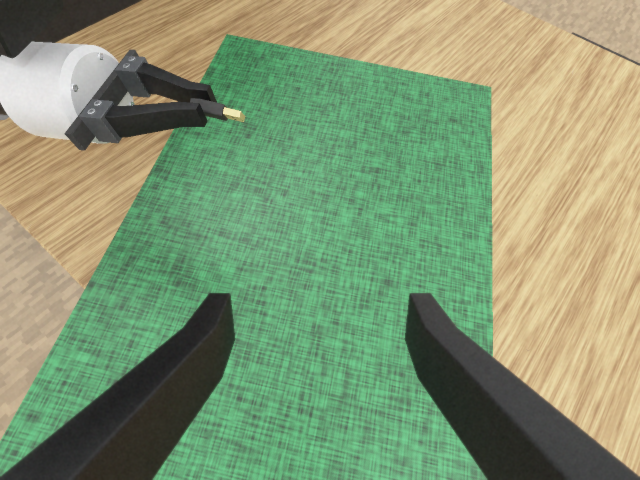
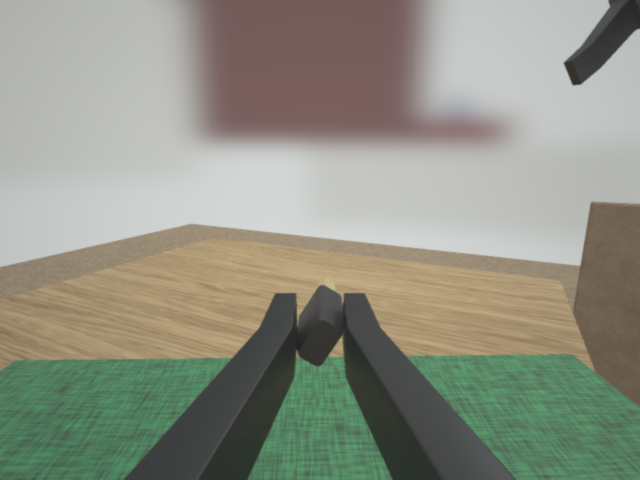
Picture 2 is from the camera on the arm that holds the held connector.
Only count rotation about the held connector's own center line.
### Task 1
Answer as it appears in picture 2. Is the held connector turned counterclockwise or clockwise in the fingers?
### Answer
clockwise
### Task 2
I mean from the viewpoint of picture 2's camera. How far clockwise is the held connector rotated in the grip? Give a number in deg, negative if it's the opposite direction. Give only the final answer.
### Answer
32
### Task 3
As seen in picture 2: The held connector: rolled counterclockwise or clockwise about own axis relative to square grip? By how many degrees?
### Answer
32° clockwise
